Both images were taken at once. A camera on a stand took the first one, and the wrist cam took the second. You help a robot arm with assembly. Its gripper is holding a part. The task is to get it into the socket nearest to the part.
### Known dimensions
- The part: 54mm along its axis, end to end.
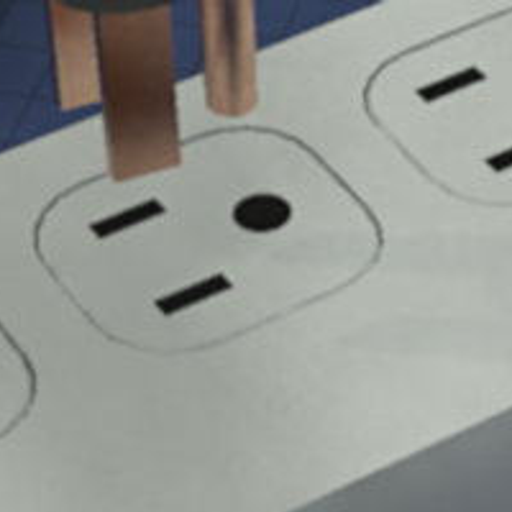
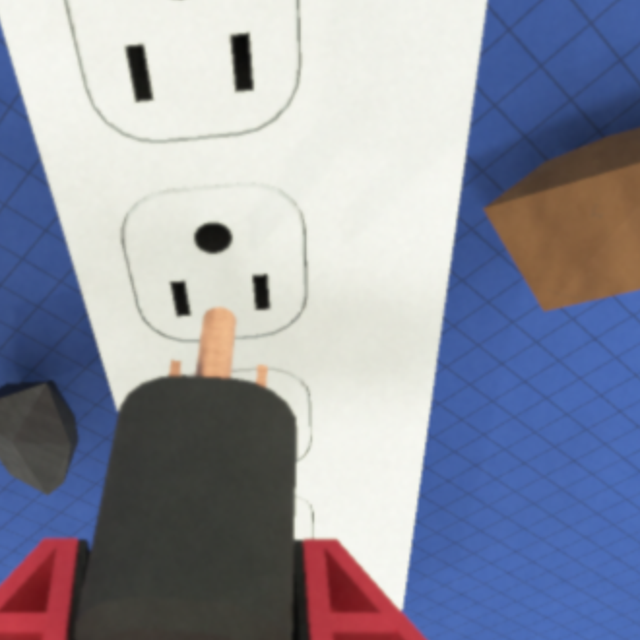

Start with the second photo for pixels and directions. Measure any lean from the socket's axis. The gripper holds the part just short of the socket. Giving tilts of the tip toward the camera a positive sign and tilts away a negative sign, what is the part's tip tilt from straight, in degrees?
-4°
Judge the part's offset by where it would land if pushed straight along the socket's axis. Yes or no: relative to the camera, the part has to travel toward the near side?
Yes
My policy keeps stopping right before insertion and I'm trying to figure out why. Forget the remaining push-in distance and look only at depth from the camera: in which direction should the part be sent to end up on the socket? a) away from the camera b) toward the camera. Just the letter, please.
b
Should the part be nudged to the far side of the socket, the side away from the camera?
No
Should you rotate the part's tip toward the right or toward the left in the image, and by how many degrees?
Toward the left, 4°
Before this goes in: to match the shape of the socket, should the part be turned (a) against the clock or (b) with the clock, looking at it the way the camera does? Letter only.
a
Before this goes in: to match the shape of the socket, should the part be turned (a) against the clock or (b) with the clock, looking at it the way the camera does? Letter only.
a
